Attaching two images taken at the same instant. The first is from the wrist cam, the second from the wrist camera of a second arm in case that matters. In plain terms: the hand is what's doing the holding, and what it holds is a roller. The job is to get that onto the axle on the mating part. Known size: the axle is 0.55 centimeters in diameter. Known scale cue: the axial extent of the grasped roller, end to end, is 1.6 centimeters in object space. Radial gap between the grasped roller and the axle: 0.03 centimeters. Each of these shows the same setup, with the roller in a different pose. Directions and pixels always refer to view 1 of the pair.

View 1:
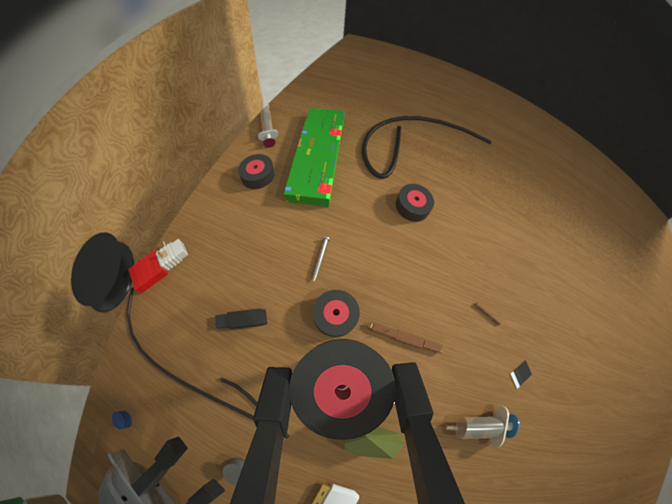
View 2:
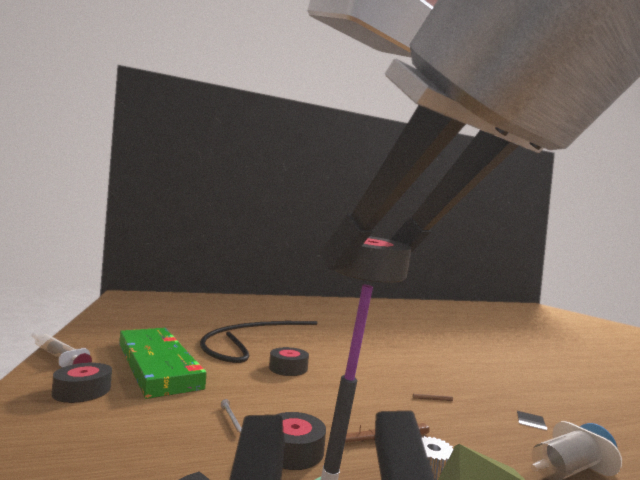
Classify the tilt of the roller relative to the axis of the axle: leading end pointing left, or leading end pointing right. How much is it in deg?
Right, 4 degrees
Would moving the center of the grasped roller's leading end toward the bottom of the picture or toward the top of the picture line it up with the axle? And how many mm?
Down, 1 mm
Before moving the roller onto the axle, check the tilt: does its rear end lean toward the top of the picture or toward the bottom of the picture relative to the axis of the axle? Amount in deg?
0 degrees
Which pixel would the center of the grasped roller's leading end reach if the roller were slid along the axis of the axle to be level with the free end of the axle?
(341, 380)
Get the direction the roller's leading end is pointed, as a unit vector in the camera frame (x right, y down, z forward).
[0.02, 0.27, 0.96]
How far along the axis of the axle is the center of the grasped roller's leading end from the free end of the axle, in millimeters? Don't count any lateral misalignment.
7 mm

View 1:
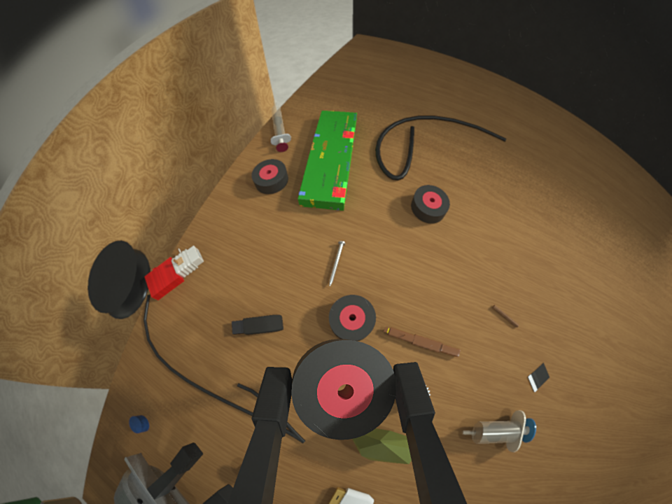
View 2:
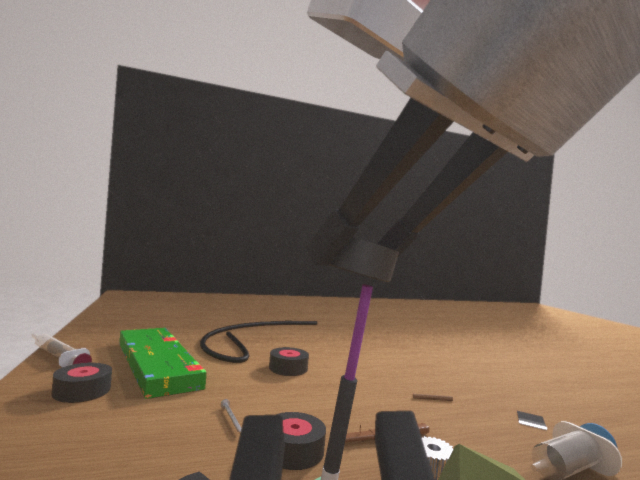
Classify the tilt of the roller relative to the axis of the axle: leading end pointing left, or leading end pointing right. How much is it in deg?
Left, 9 degrees
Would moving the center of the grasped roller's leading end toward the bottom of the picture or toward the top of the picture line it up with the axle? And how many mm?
Down, 6 mm
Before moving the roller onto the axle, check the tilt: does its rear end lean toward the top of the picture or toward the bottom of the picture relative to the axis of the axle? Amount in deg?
Up, 1 degree
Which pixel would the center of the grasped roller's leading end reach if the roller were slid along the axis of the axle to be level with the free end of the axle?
(338, 380)
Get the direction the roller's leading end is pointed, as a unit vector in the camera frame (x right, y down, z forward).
[-0.15, 0.28, 0.95]
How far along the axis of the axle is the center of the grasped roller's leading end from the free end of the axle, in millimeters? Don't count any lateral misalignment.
6 mm

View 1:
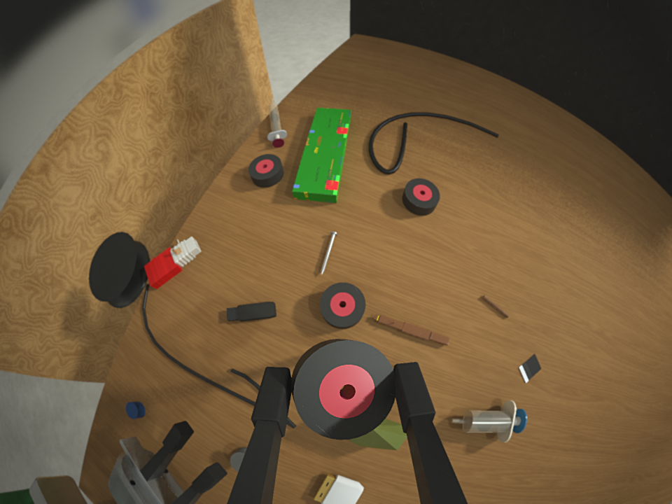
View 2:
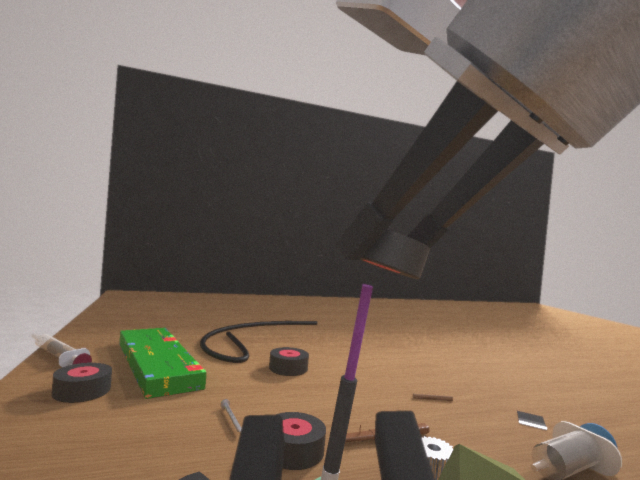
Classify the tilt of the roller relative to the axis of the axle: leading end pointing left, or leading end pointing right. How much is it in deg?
Left, 14 degrees
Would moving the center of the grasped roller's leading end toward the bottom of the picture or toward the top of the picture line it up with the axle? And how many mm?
Up, 6 mm
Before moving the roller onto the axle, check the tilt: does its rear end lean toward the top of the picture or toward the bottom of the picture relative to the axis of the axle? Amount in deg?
0 degrees
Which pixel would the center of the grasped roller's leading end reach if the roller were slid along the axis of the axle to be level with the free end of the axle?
(337, 378)
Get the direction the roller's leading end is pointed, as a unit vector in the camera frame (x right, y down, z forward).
[-0.22, 0.27, 0.94]
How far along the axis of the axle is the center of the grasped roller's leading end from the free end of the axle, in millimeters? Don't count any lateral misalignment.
12 mm

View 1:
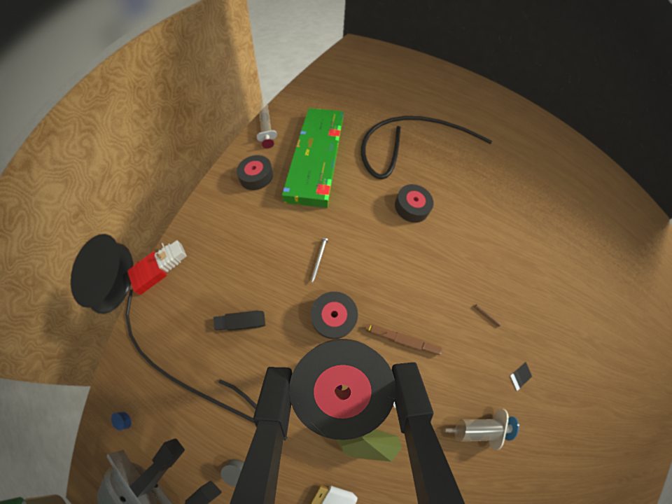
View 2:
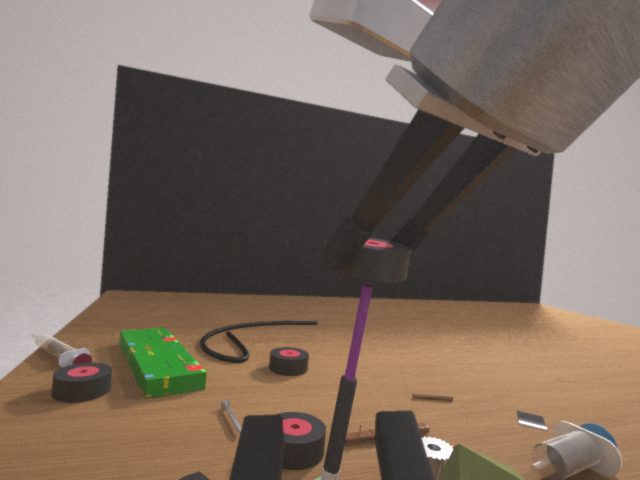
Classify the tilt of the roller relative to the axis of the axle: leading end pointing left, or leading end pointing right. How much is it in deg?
Right, 4 degrees
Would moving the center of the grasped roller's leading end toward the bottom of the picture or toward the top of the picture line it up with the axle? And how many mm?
Down, 3 mm
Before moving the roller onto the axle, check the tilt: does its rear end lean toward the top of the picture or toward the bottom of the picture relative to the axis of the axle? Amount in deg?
0 degrees
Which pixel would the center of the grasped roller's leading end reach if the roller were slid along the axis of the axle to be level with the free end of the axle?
(341, 380)
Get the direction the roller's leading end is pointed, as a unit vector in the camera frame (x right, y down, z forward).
[0.02, 0.27, 0.96]
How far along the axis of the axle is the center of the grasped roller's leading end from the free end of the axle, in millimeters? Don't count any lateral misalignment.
6 mm

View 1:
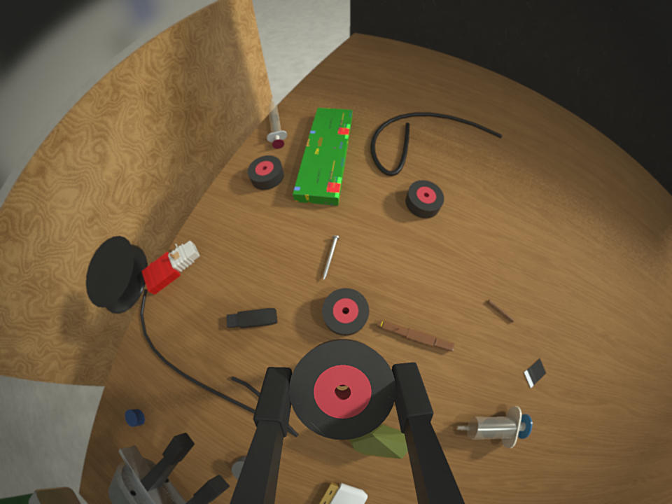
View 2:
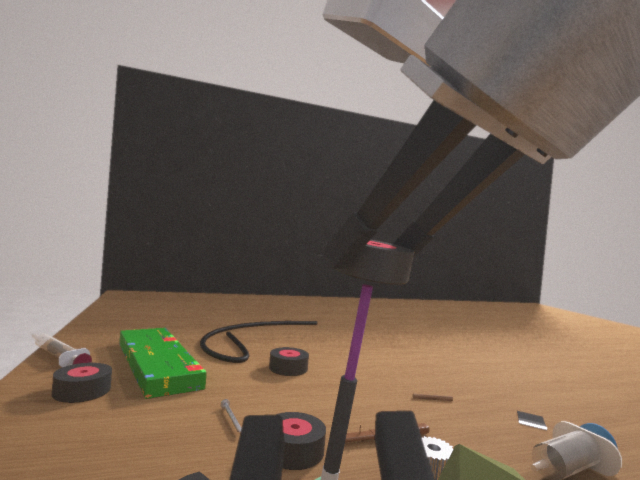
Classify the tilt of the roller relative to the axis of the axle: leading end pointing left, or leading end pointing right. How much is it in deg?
0 degrees
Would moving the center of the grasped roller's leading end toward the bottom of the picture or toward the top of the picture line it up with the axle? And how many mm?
0 mm
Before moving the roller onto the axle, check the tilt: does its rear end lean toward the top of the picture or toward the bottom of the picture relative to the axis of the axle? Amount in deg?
0 degrees
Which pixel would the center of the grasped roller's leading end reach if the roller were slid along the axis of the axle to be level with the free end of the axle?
(342, 380)
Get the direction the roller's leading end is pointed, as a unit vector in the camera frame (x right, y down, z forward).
[0.02, 0.27, 0.96]
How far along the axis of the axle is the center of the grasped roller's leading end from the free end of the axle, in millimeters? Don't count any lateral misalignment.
6 mm
